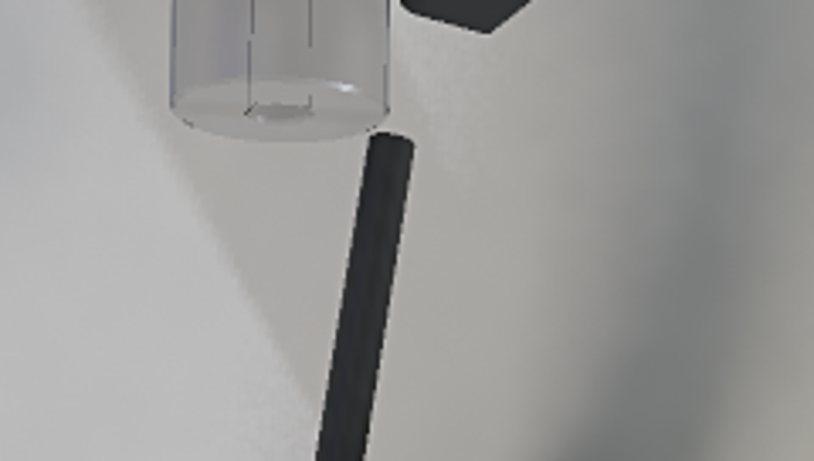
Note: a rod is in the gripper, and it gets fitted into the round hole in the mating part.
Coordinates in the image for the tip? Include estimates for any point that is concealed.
(391, 142)
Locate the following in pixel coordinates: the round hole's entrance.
(279, 114)
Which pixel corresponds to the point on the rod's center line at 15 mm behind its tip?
(365, 303)
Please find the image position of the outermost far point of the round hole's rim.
(280, 123)
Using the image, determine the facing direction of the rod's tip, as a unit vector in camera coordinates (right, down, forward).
[0.15, -0.97, 0.18]
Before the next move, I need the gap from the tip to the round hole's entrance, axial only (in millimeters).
2.2
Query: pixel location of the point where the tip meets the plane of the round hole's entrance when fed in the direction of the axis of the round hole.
(392, 118)
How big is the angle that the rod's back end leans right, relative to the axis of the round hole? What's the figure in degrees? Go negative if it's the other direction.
-9
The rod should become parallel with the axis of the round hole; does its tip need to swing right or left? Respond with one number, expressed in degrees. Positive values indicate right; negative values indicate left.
-9
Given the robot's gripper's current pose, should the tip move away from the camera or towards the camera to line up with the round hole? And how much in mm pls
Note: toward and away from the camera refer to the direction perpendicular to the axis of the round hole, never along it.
0.4 mm towards
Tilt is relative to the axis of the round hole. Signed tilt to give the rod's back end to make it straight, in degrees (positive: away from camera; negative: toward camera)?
+6°
